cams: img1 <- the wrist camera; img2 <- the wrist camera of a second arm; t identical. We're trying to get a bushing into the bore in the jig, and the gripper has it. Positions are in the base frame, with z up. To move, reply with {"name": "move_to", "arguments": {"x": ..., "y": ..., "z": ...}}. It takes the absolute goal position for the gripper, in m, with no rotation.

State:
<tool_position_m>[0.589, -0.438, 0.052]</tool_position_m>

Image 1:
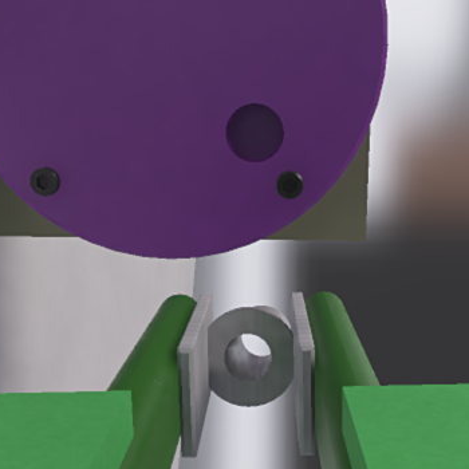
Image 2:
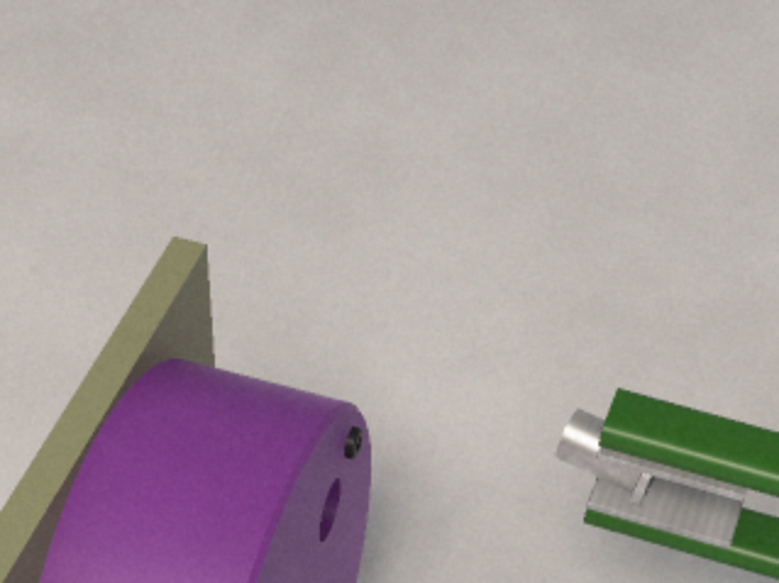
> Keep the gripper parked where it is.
{"name": "move_to", "arguments": {"x": 0.589, "y": -0.438, "z": 0.052}}
